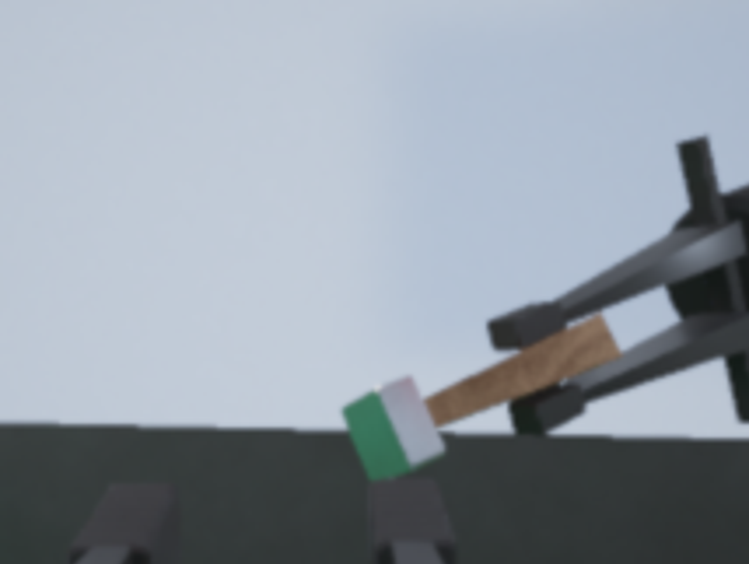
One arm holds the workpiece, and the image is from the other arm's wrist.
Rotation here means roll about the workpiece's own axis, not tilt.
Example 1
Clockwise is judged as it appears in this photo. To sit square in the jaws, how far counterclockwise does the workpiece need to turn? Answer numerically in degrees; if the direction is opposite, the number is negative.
-17

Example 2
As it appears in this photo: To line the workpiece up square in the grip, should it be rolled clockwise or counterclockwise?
clockwise

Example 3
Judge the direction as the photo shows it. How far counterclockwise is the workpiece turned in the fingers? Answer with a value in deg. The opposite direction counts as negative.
17

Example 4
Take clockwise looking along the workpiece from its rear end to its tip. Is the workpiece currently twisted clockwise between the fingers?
yes
